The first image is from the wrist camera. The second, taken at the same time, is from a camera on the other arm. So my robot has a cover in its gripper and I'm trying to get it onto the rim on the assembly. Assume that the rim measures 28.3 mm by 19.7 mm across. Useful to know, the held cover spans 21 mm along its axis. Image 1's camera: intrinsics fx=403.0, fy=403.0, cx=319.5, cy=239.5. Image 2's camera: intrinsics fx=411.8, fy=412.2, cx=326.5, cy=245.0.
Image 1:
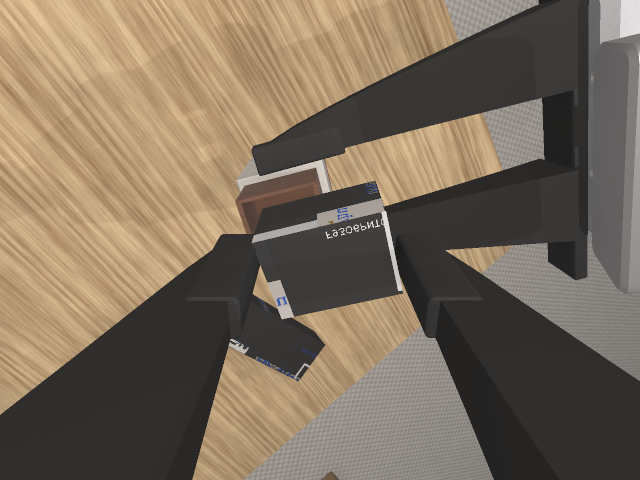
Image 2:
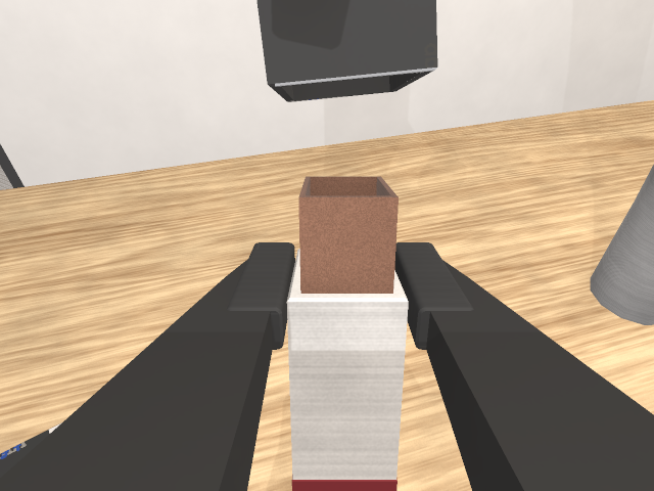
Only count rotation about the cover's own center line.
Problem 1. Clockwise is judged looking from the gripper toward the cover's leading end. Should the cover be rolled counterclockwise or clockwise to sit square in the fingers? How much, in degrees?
Clockwise, 16°
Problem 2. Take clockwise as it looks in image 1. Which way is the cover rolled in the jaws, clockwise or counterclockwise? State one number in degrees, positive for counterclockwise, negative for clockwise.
16
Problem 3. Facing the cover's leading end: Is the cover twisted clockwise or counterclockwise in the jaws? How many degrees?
Clockwise, 16°
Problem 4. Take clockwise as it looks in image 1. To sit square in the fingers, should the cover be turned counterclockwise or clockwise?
Clockwise
